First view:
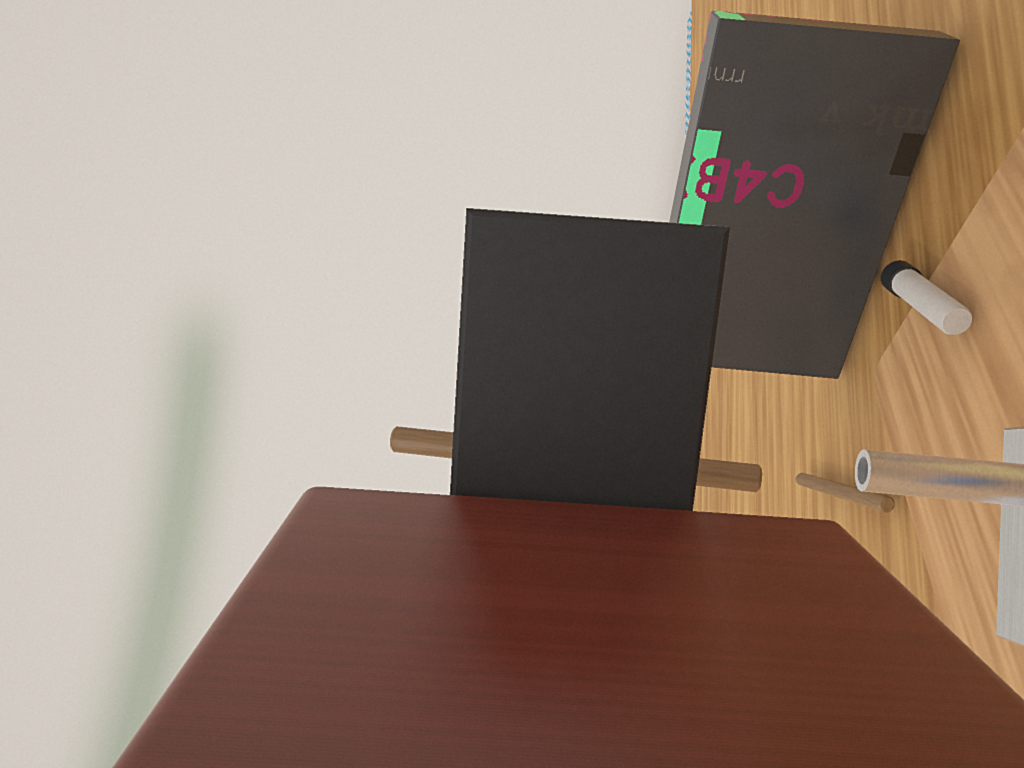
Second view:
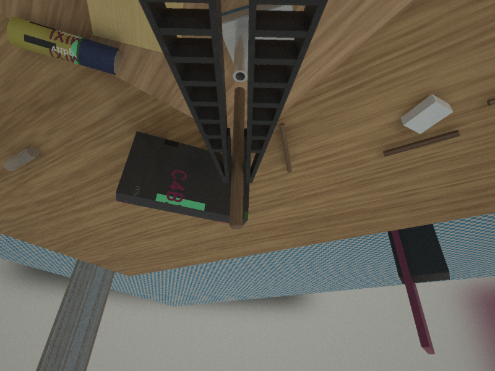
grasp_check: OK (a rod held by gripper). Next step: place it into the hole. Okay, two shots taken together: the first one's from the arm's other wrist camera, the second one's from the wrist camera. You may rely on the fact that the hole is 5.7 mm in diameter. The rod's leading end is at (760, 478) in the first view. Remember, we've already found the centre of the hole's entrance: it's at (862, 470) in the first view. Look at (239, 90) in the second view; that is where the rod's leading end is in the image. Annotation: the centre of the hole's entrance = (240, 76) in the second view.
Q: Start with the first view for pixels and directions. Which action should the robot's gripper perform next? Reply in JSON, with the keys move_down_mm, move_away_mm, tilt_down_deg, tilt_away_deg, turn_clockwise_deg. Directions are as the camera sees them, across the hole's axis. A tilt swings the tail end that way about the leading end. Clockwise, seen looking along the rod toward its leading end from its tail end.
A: {"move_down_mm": -3.4, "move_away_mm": 9.4, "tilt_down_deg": 1, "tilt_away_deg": -4, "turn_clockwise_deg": 0}
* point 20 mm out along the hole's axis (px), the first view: (760, 461)
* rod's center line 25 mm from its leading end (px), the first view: (627, 464)
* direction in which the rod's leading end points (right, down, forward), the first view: [0.98, 0.09, -0.15]
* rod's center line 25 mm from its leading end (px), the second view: (238, 130)
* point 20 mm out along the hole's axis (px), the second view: (239, 101)
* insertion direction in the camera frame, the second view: [0.02, -0.87, 0.50]
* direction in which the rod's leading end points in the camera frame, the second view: [0.01, -0.91, 0.42]
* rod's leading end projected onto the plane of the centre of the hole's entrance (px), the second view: (240, 61)
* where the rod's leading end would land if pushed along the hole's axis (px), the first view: (880, 489)
